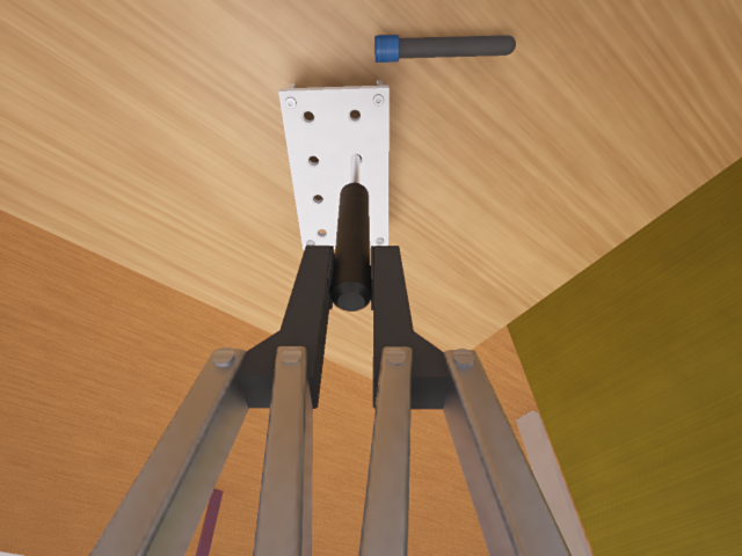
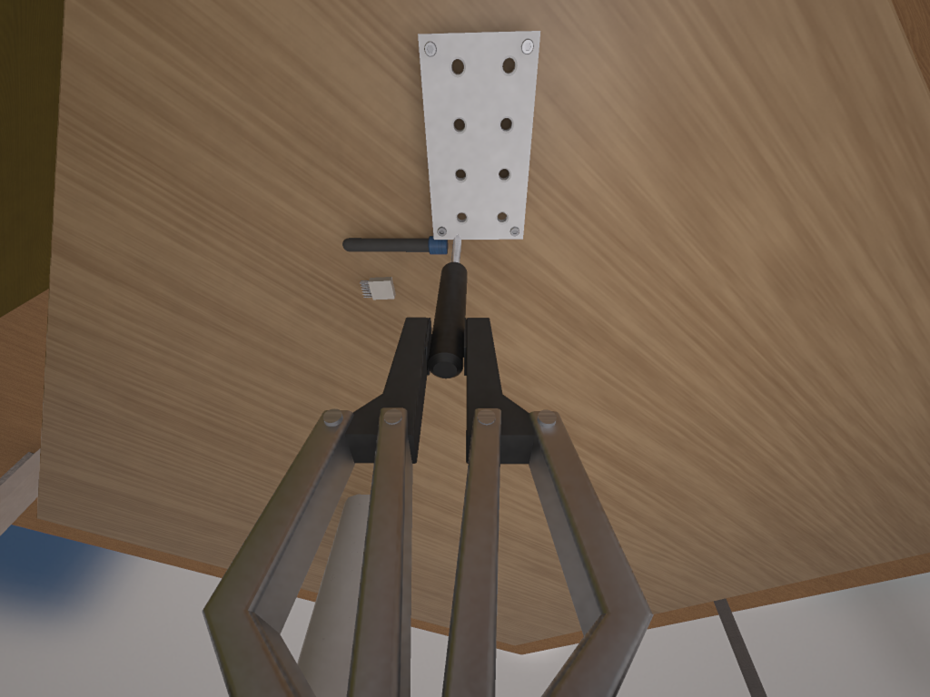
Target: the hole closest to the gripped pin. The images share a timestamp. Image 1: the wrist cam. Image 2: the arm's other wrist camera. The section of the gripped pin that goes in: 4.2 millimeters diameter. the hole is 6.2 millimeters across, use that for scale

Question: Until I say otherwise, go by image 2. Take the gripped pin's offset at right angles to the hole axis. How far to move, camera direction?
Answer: 5.0 mm away from the camera.
